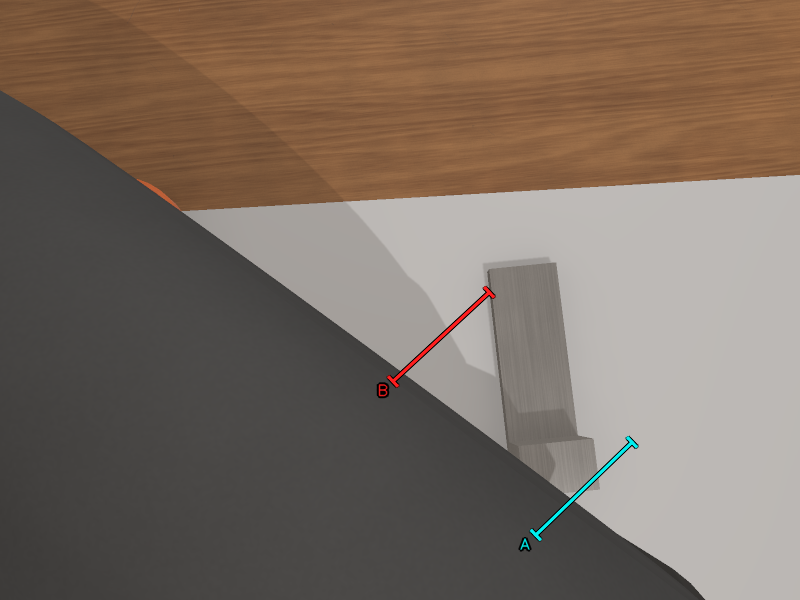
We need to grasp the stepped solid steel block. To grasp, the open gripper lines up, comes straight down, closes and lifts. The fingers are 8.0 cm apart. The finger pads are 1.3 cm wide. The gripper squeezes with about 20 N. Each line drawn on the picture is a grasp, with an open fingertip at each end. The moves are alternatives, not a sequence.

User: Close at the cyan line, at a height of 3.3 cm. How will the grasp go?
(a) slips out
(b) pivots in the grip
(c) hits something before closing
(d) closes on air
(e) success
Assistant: a

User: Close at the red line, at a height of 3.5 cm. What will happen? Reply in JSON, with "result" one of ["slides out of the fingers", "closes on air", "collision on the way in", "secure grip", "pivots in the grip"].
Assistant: {"result": "closes on air"}
